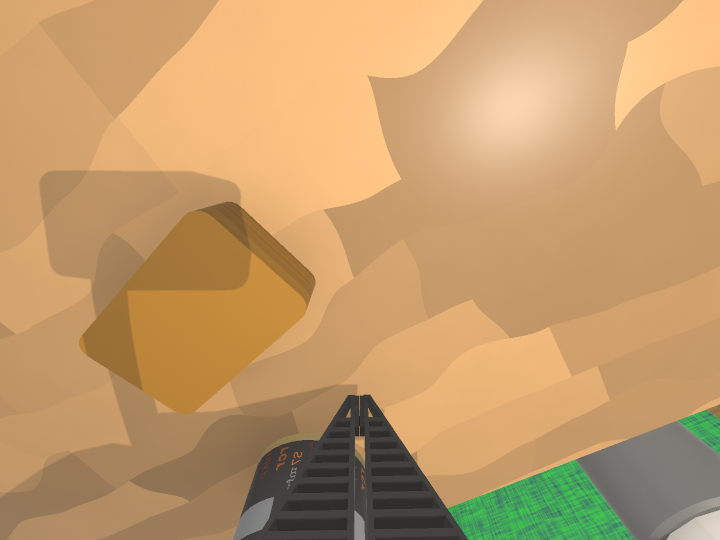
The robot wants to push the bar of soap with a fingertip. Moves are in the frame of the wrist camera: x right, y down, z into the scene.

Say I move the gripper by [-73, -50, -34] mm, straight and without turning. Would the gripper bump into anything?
Yes
